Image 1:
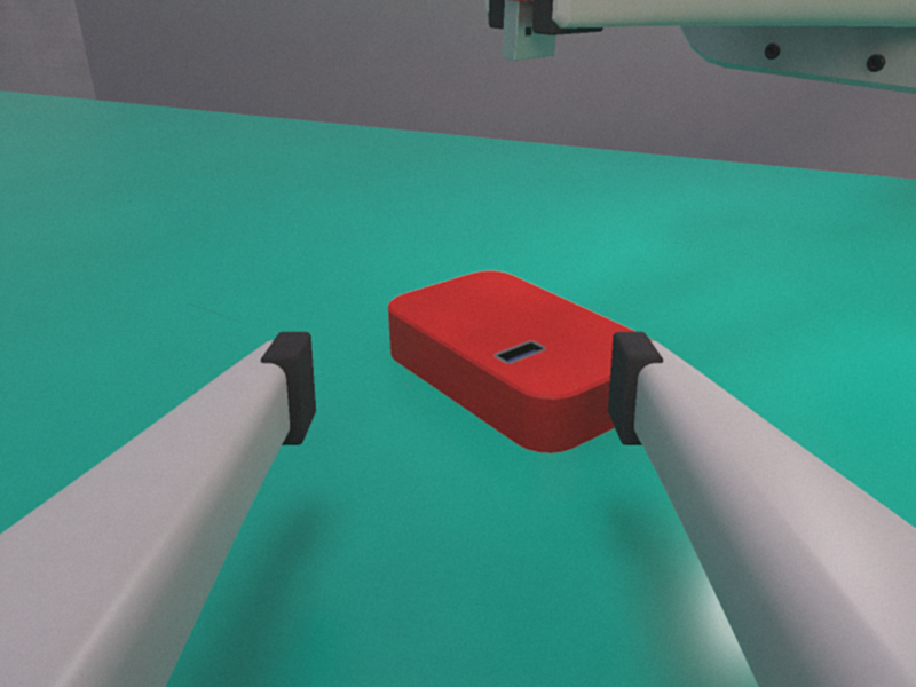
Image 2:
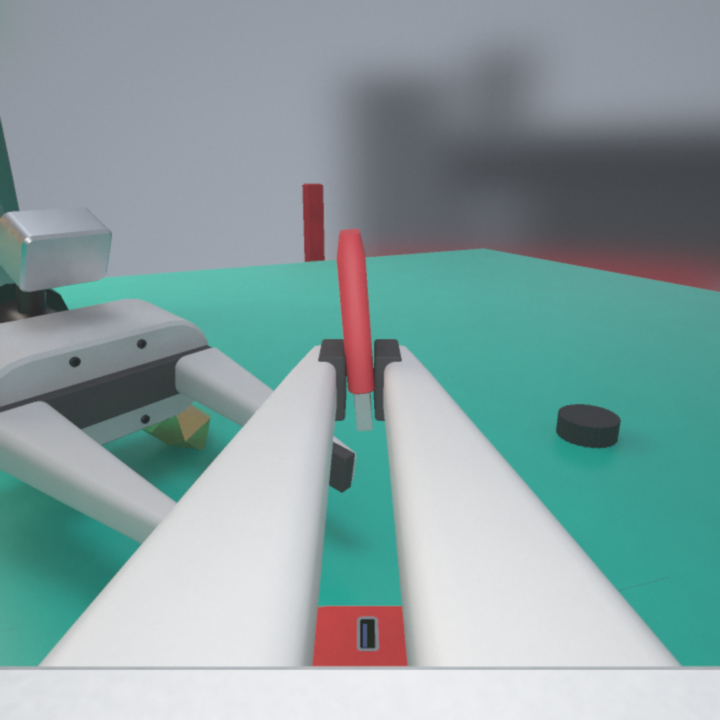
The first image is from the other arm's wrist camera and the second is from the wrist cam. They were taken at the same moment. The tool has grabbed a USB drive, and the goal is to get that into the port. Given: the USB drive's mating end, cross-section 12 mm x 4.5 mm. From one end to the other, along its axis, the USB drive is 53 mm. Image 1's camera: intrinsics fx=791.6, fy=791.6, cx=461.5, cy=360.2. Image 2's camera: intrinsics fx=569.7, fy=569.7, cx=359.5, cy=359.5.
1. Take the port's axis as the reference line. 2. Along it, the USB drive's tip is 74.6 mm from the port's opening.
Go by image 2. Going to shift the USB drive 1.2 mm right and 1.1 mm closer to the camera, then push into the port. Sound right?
Not yet. Tilt the USB drive's rear end 4 degrees right, pivoting on its leading end. Then make that move, and slide it straight in.
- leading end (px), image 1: (528, 56)
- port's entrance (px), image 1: (520, 352)
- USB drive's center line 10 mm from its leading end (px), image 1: (532, 7)
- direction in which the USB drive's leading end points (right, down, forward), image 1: [-0.04, 0.85, 0.53]
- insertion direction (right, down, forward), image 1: [0.01, 0.88, 0.48]
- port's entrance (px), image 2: (367, 633)
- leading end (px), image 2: (364, 421)
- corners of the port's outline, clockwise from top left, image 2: (360, 619), (374, 619), (375, 648), (360, 648)
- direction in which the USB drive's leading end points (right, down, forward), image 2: [0.08, 0.95, 0.32]
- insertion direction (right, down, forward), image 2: [0.00, 0.95, 0.32]
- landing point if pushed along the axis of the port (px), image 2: (363, 630)
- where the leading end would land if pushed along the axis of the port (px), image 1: (520, 355)
